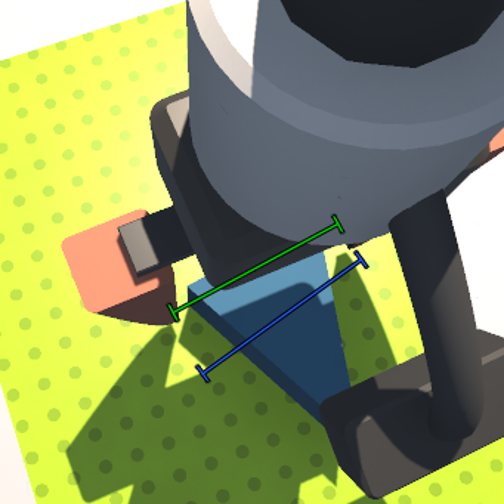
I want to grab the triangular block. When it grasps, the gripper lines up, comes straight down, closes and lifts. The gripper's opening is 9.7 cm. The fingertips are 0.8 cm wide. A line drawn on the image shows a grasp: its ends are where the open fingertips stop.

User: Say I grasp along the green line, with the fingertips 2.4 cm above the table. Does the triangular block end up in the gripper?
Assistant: Yes
